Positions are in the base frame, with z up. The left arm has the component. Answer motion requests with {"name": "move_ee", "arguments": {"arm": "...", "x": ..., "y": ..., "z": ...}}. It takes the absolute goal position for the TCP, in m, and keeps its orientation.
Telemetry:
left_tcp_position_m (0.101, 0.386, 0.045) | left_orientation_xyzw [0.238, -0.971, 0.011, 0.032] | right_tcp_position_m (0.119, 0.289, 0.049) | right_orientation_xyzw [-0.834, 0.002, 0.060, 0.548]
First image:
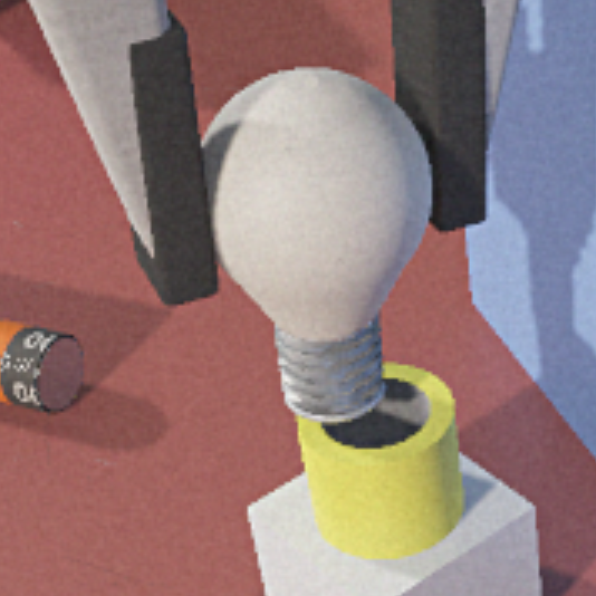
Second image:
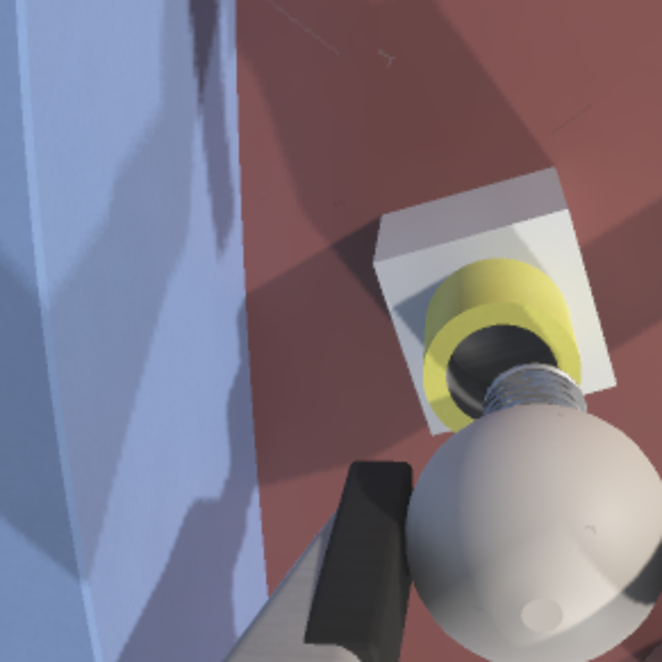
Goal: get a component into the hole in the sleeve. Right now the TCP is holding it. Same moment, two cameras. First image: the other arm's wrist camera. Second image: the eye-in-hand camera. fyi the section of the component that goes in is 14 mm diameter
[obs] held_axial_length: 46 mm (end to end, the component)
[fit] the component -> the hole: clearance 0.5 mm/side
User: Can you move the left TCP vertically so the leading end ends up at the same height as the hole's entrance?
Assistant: {"name": "move_ee", "arguments": {"arm": "left", "x": 0.101, "y": 0.386, "z": 0.043}}
